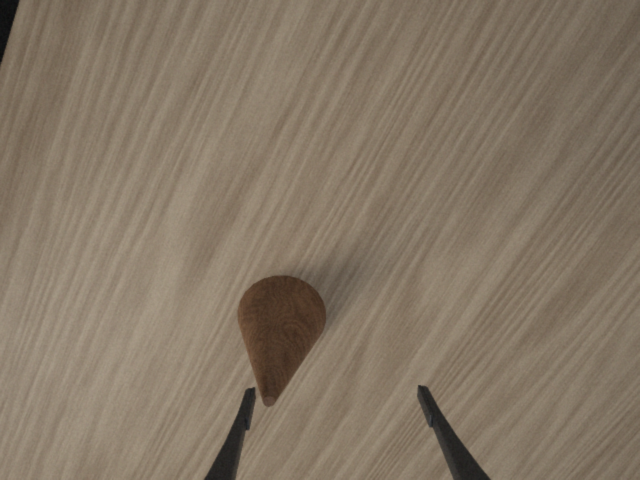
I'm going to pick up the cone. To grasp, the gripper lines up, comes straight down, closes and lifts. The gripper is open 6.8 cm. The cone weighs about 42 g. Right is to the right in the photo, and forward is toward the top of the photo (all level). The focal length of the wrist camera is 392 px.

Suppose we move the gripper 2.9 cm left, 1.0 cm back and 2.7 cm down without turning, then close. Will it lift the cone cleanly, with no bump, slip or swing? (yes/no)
yes

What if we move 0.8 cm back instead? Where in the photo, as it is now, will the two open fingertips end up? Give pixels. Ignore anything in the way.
(256, 409) and (415, 406)

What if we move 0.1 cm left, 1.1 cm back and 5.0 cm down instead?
(267, 350) and (391, 348)
